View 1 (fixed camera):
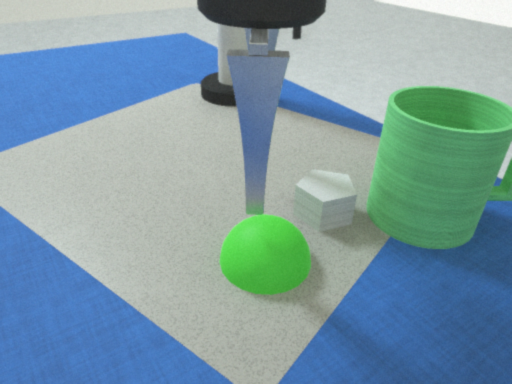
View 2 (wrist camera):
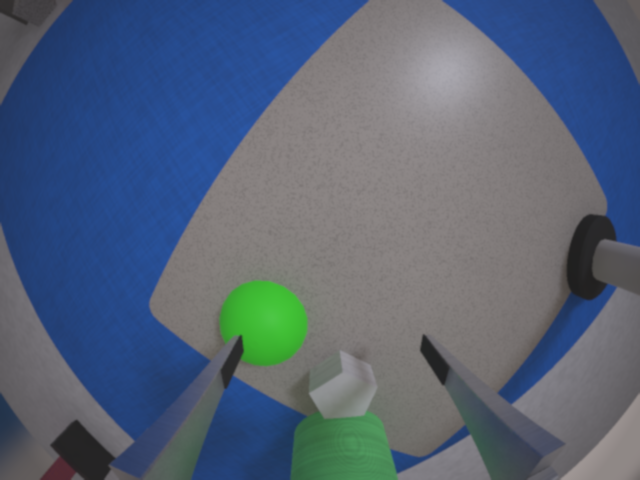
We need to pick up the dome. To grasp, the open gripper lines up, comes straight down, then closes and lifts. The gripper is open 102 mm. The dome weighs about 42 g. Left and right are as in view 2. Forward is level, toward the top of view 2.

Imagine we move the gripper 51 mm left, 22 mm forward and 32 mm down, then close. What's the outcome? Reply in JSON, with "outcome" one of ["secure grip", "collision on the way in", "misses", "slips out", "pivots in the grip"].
{"outcome": "slips out"}
